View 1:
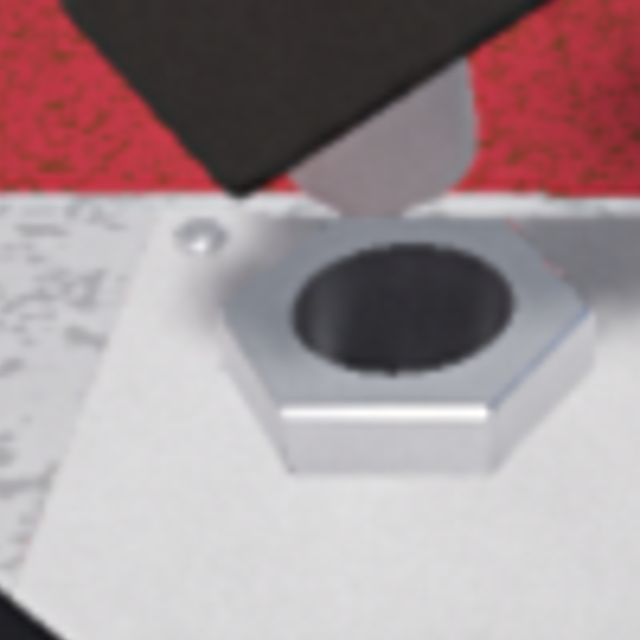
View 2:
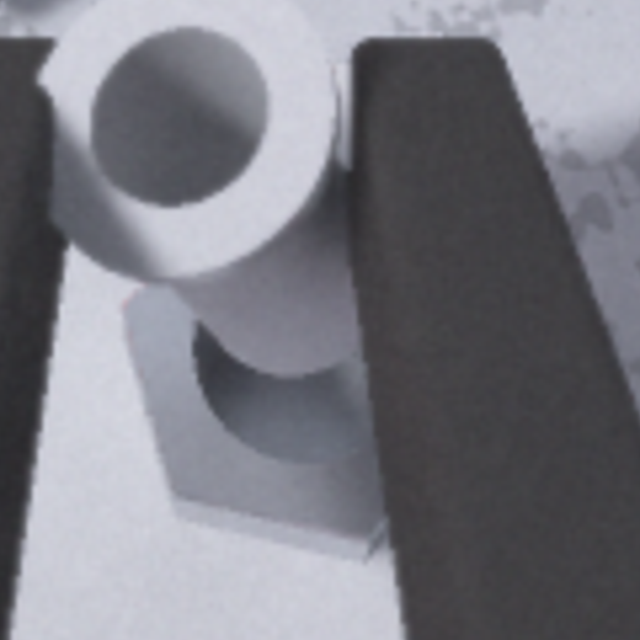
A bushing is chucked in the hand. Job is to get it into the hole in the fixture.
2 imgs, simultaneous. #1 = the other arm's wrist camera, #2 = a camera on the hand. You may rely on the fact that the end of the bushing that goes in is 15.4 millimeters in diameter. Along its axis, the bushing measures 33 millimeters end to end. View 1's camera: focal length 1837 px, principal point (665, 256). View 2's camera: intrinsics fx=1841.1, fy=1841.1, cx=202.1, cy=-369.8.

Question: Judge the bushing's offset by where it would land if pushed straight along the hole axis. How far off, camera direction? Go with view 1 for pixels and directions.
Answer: 1.4 mm too close to the camera.

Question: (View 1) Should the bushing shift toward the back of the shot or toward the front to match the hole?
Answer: Toward the back

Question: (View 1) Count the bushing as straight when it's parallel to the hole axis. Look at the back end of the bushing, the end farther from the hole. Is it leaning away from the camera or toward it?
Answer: Toward it

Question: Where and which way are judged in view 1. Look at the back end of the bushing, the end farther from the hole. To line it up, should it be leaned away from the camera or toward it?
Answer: Away
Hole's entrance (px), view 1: (403, 306)
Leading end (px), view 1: (381, 144)
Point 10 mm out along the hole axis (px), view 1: (395, 209)
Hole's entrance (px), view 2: (303, 347)
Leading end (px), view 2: (293, 274)
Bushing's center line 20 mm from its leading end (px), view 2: (230, 186)
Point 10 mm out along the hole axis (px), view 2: (308, 306)
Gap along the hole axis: 17.2 mm
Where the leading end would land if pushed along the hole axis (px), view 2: (285, 347)
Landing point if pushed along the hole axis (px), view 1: (396, 316)

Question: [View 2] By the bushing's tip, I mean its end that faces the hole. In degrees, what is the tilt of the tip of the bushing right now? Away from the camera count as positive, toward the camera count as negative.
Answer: +5°

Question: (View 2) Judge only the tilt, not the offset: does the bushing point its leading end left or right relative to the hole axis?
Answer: Right

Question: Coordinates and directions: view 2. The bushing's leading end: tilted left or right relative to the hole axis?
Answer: Right
